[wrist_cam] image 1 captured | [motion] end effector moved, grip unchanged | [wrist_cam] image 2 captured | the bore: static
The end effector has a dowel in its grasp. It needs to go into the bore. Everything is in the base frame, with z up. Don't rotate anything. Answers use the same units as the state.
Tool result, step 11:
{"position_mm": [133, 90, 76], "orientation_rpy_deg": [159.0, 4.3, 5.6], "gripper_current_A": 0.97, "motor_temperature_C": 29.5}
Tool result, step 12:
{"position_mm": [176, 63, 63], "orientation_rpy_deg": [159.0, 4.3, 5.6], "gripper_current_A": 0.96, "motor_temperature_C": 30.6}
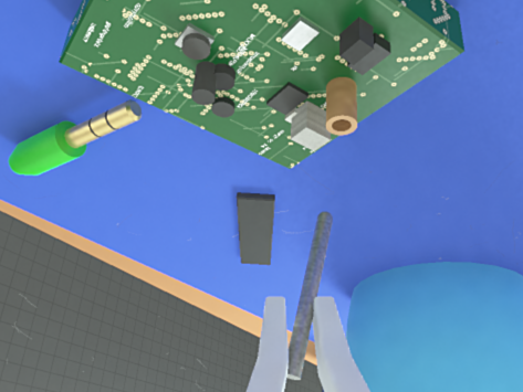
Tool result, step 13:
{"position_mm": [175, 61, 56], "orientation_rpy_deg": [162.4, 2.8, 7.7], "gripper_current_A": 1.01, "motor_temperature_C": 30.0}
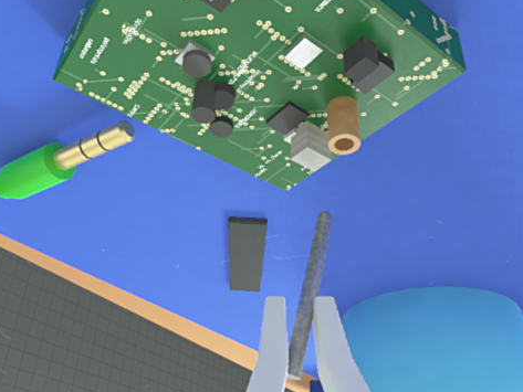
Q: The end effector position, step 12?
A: [176, 63, 63]
